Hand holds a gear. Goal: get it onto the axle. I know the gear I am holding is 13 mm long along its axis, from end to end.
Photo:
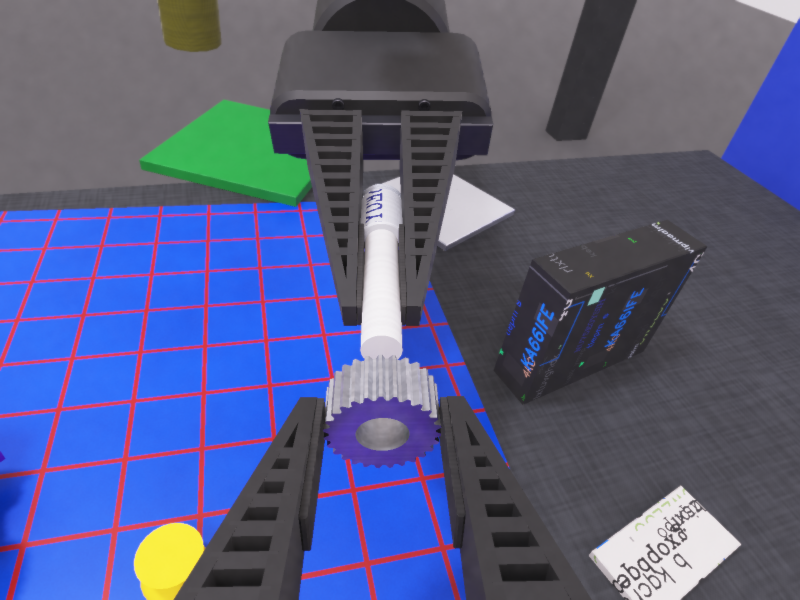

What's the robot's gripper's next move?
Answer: It's lined up and straight, so slide it straight on.
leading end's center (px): [382, 392]
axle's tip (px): [381, 350]
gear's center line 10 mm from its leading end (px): [382, 424]
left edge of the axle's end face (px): [360, 350]
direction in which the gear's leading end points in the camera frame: [-0.03, -0.64, 0.76]
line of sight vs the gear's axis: 50°
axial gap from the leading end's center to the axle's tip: 15.7 mm
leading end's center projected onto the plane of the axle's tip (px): [382, 350]
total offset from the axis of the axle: 0.2 mm
